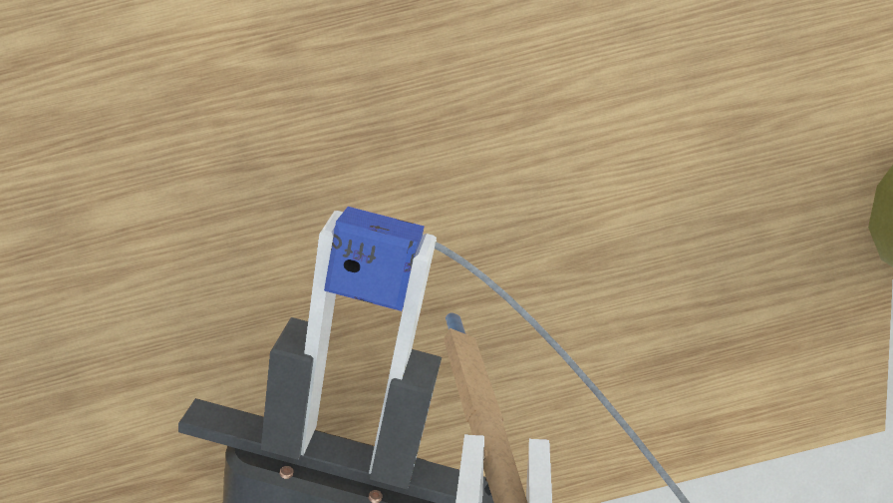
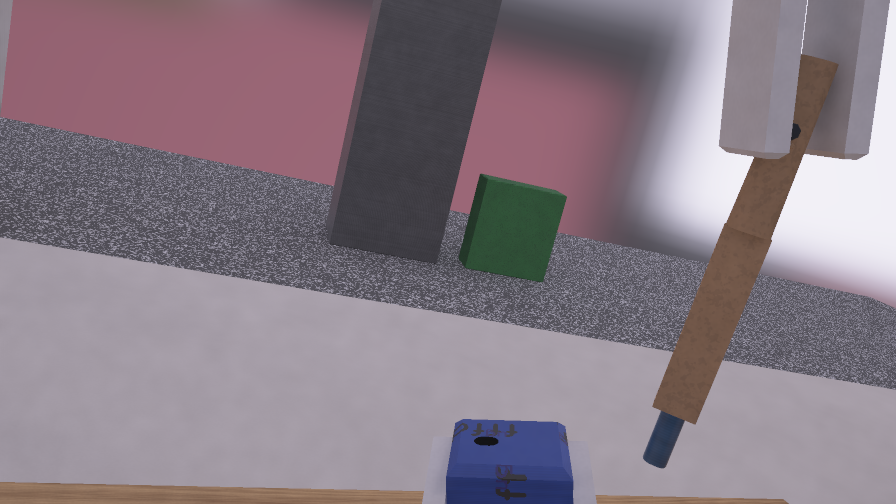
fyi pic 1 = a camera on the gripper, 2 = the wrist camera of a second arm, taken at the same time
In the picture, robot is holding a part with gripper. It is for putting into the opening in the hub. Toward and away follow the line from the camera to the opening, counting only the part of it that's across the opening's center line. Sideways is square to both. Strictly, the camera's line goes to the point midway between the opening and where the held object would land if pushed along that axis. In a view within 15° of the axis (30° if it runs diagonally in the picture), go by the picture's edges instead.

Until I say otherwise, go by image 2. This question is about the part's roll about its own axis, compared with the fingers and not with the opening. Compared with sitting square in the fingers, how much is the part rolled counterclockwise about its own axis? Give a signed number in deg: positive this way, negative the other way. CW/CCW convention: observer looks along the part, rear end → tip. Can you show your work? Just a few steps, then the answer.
Across its tip, its midline runs from (642, 457) to (665, 467)
Square in the fingers, that would run from (643, 459) to (664, 464)
So it's rolled about 29° clockwise
Final answer: -29

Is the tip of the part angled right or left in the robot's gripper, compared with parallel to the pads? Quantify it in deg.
15° left

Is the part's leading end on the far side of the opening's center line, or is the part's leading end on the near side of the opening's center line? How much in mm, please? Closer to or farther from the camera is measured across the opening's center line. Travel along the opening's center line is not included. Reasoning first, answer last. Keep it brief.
Image 2: tip at (654, 462), opening at (486, 441)
Image 1: tip at (453, 318), opening at (351, 266)
Let g be the gap along the axis, d the offset away from image 2's camera, and s the offset to the right in image 2
s ≈ 34.0 mm
In image 2 it looks -3.5 mm out along the axis: 0.89 g + 0.46 d - 0.05 s = -3.5
In image 1 it looks -2.9 mm out along the axis: 0.46 g - 0.86 d - 0.23 s = -2.9
Solving: g = 0.7 mm, d = -5.3 mm
Final answer: 5.3 mm to the near side

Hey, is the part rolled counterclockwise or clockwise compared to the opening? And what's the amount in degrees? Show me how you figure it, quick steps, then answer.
Across its tip, its midline runs from (642, 457) to (665, 467)
Matched to the opening, that would run from (642, 458) to (665, 465)
So it's rolled about 16° clockwise
Final answer: 16° clockwise

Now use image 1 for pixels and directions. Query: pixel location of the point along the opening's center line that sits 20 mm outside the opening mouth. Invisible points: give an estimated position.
(333, 294)

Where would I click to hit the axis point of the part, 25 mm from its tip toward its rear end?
(467, 365)

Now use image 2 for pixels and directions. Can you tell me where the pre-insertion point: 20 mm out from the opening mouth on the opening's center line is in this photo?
(486, 352)

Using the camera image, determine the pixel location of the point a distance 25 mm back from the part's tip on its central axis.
(700, 349)

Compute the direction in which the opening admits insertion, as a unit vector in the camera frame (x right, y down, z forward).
[0.01, 0.97, 0.23]

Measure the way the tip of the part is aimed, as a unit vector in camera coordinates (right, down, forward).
[-0.28, 0.93, 0.25]

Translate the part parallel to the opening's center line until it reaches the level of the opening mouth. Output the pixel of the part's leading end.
(653, 465)

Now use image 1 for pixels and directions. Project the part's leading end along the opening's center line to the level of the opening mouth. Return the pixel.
(453, 317)
